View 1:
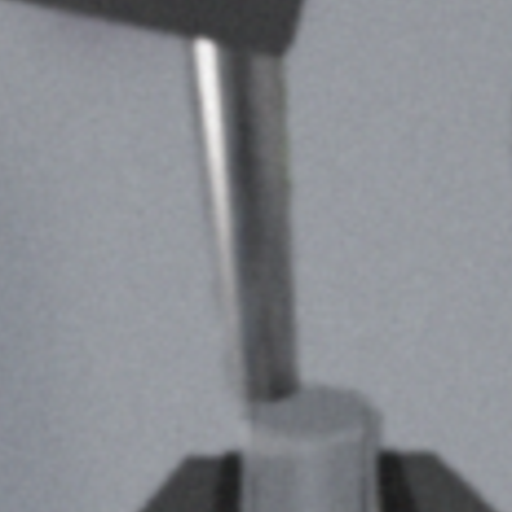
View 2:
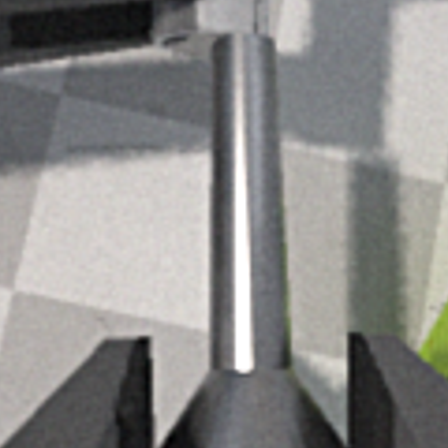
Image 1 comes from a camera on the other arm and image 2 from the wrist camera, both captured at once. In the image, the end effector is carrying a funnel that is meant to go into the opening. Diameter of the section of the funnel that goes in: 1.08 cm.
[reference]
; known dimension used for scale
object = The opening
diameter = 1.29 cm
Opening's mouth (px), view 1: (309, 409)
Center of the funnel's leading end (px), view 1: (262, 390)
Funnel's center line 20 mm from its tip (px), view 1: (248, 219)
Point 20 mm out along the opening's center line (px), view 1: (310, 238)
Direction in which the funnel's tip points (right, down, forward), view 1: [0.07, 0.95, 0.30]
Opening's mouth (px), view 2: (209, 46)
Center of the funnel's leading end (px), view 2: (243, 43)
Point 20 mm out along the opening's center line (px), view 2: (201, 190)
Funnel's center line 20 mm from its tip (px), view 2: (246, 192)
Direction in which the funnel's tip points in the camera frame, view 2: [-0.02, -0.99, 0.13]
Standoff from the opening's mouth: 0.6 mm
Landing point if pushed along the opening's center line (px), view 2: (244, 39)
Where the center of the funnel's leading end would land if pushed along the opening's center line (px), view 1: (262, 394)
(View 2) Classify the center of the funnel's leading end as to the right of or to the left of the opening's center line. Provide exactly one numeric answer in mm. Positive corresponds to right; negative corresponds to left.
4.6
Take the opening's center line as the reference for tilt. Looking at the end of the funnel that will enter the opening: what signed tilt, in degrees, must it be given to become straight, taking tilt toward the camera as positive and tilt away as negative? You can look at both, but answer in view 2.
4°
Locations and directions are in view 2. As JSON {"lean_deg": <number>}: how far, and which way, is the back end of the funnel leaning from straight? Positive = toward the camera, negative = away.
{"lean_deg": 4}
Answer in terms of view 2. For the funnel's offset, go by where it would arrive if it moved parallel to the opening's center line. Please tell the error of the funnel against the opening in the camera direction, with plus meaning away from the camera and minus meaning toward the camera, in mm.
-5.0 mm
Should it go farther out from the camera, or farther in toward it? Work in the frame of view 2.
Farther out from the camera, 5.0 mm.
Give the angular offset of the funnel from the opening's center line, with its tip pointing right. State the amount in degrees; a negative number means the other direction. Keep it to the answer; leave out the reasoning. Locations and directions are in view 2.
-4
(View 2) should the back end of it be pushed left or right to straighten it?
left
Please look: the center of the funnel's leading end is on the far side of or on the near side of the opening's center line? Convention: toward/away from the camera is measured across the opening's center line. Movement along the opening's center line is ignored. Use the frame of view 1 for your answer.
Far side
